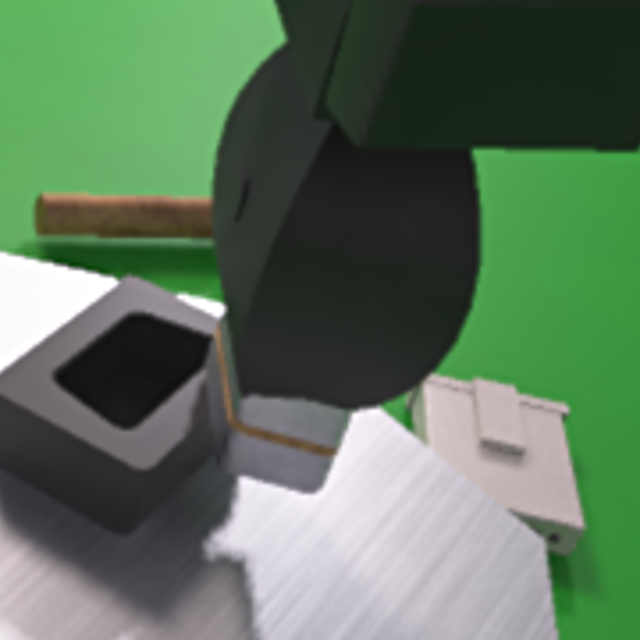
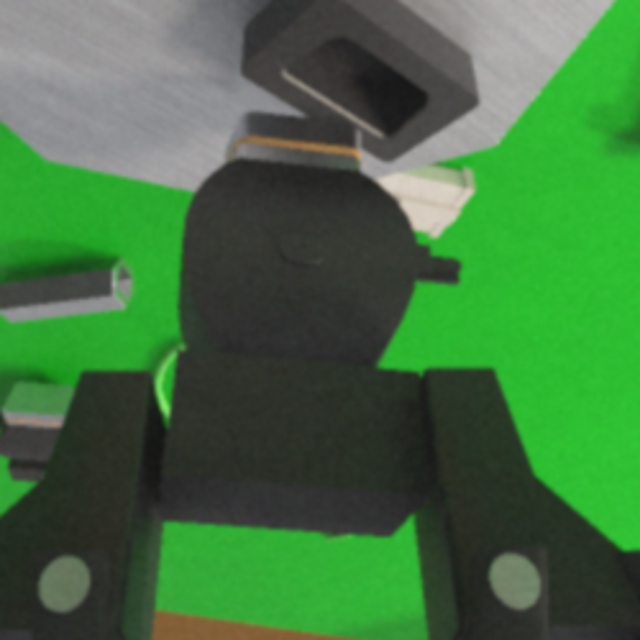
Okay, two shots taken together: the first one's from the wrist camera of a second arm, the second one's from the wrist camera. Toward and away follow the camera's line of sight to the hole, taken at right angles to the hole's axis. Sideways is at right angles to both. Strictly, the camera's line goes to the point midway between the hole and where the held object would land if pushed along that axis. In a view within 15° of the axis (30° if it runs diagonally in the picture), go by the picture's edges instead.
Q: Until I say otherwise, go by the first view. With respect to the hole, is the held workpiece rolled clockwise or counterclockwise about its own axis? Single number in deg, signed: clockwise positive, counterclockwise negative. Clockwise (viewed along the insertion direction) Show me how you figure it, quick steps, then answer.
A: Across its leading end, its midline runs from [210, 417] to [305, 431]
Matched to the hole, that would run from [215, 403] to [301, 446]
So it's rolled about 32° counterclockwise
So: -32
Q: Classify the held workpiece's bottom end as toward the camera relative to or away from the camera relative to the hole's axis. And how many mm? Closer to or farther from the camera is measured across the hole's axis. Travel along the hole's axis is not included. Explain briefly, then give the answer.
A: The first view: leading end at [257, 424], hole at [136, 363]
The second view: leading end at [296, 137], hole at [361, 88]
Let g be the gap along the axis, d the offset away from the first view's camera, and s the offset to the right in the first view
s ≈ 14.4 mm
In the first view it looks -3.0 mm out along the axis: 0.82 g + 0.57 d - 0.03 s = -3.0
In the second view it looks -11.1 mm across the axis (right is positive): 0.88 d - 0.48 s = -11.1
Solving: g = 0.2 mm, d = -4.8 mm
So: 4.8 mm toward
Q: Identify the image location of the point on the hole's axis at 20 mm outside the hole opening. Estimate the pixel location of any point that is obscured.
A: [178, 215]
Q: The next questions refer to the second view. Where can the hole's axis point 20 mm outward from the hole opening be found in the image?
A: [366, 192]
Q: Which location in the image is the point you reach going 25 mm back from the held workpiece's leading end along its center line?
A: [292, 267]
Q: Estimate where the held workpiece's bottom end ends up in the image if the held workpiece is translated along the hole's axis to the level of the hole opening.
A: [296, 136]
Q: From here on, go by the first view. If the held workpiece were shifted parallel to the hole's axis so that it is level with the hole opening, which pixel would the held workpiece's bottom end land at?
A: [257, 425]
